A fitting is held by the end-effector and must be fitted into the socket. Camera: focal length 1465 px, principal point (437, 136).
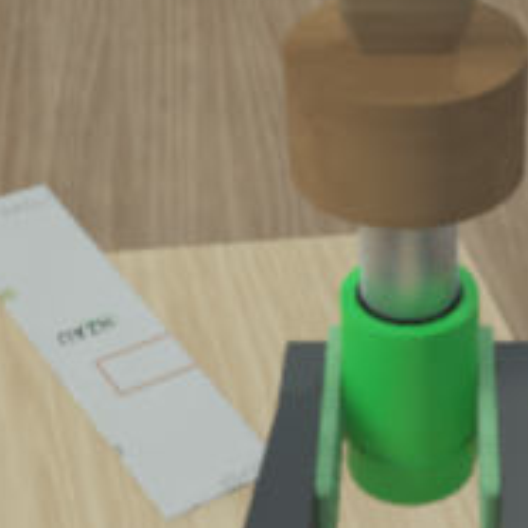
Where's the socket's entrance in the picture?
(409, 292)
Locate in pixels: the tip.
(409, 291)
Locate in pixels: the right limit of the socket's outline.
(460, 291)
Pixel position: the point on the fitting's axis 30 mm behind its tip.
(406, 33)
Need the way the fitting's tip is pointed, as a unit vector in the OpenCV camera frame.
[0.00, 0.86, 0.52]
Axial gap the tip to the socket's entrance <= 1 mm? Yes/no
yes
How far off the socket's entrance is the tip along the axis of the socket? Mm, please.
0.1 mm
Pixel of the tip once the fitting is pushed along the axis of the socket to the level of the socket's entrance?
(409, 292)
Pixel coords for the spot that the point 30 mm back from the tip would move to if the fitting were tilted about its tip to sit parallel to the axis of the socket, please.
(406, 33)
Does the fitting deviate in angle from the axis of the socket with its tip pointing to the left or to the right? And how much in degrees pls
0°
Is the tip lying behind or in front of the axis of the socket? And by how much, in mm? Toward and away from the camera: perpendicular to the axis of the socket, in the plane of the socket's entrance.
0.0 mm
